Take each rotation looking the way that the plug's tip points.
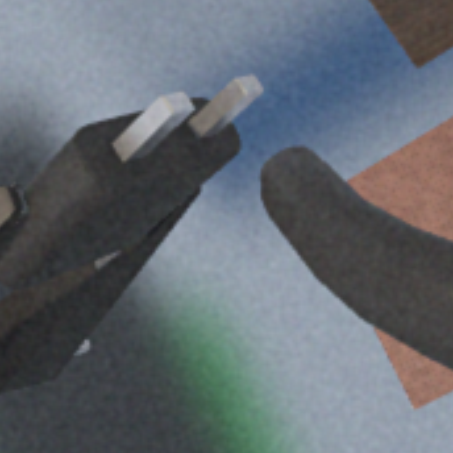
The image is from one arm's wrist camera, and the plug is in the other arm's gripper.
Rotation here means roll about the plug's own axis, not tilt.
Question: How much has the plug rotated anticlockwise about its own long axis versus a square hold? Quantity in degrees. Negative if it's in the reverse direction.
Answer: -9.4
